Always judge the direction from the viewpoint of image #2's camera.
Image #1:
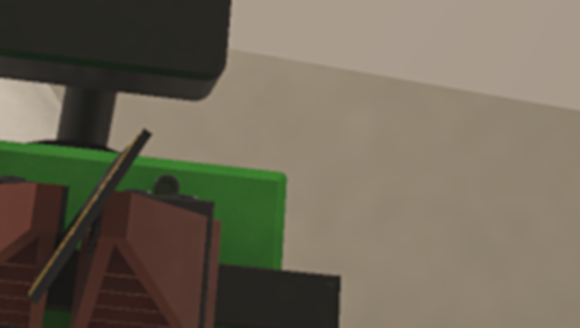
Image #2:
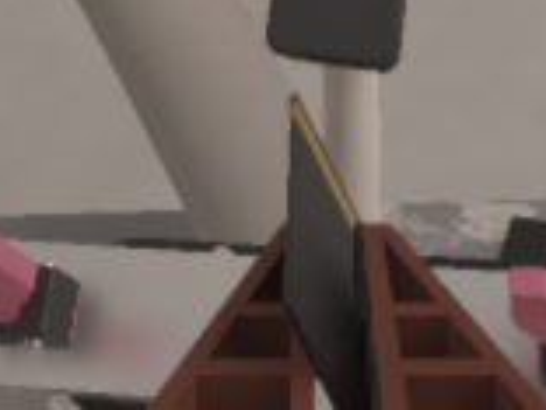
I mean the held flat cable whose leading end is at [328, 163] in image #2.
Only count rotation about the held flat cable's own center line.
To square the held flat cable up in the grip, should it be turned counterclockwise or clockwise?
clockwise
